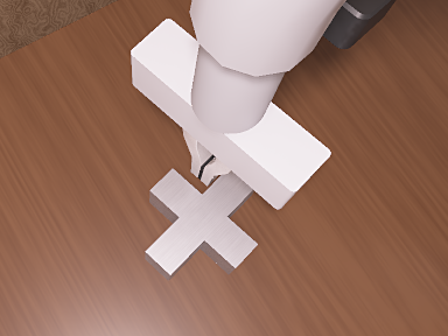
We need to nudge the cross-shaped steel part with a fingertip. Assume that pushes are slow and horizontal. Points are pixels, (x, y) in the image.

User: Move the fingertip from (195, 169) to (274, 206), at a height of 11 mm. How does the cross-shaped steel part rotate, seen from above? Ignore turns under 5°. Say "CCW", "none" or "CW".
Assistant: CW
